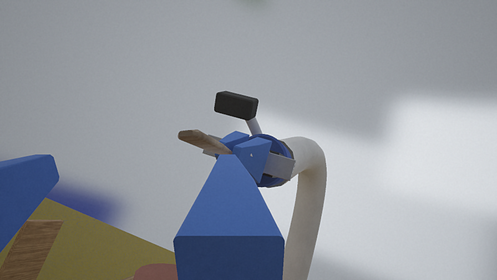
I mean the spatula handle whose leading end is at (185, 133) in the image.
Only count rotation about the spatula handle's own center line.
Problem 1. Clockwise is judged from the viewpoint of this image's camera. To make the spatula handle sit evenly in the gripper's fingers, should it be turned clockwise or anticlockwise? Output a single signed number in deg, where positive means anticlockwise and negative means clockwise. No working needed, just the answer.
-22
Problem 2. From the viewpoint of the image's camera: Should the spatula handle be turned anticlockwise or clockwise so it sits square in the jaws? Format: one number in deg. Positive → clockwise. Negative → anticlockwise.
22
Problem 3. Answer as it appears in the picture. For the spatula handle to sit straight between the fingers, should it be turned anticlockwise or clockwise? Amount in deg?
clockwise, 22°
